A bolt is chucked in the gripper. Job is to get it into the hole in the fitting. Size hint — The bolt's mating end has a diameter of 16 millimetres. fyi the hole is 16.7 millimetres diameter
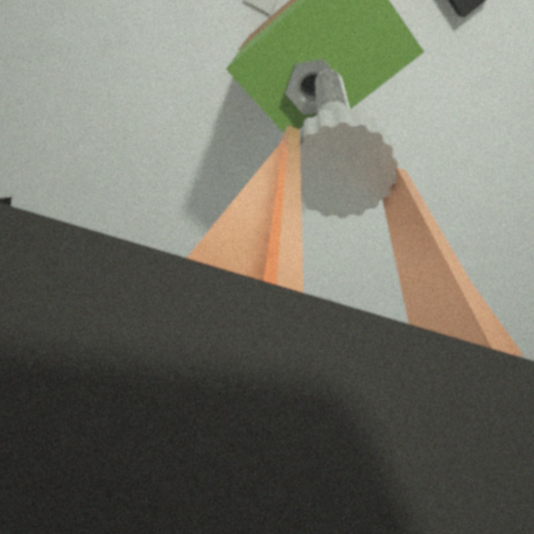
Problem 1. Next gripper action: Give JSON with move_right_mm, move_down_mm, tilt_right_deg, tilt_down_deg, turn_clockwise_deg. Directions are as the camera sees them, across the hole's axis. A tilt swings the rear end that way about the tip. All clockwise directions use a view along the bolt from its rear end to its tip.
{"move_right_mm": -7.9, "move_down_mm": 6.4, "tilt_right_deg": 2, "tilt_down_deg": -5, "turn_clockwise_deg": 0}
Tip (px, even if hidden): [328, 82]
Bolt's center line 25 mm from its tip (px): [331, 97]
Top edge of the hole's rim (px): [313, 74]
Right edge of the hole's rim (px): [327, 88]
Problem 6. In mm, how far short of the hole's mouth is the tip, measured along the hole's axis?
Can't tell exactly when looking along the axis: probably 0 to 16 mm. A look from the side would settle it.
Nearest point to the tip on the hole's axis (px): [315, 93]
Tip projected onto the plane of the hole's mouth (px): [327, 77]
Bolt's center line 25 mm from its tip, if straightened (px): [333, 93]
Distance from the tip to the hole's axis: 10.1 mm
